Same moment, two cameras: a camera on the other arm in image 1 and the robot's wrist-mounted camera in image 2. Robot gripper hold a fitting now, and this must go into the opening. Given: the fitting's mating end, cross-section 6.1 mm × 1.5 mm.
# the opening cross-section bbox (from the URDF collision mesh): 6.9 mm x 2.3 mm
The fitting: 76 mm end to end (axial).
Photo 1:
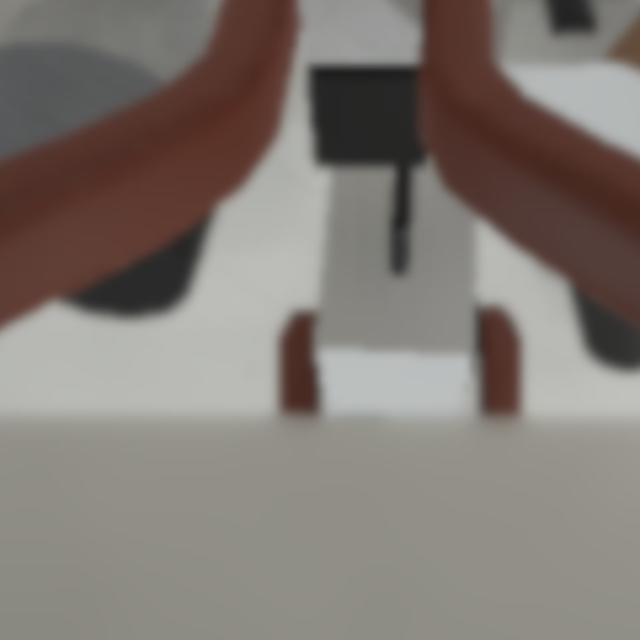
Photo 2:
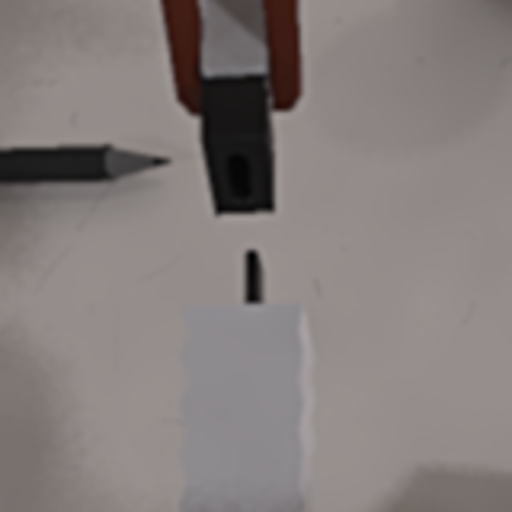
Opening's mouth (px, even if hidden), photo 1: x=374, y=102
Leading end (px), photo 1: x=402, y=197
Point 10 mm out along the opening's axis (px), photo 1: x=378, y=194
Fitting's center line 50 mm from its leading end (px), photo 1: x=399, y=383
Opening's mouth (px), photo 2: x=239, y=179
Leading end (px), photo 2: x=254, y=260
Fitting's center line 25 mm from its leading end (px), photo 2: x=253, y=493
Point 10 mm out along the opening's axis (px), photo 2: x=239, y=252
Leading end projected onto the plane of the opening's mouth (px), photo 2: x=254, y=181
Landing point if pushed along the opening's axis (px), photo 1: x=399, y=98
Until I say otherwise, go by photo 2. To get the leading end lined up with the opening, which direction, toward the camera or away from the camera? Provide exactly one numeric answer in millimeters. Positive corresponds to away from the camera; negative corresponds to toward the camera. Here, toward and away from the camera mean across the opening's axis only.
-0.2
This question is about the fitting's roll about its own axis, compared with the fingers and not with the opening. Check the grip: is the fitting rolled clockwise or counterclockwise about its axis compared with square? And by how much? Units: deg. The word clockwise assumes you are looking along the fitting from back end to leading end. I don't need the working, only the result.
Counterclockwise, 4°
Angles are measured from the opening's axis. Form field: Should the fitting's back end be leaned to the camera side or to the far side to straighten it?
The back end should be leaned 16° to the camera side.
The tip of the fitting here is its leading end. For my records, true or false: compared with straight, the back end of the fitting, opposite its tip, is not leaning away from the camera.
False
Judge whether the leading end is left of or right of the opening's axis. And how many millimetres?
Right, 1.6 mm
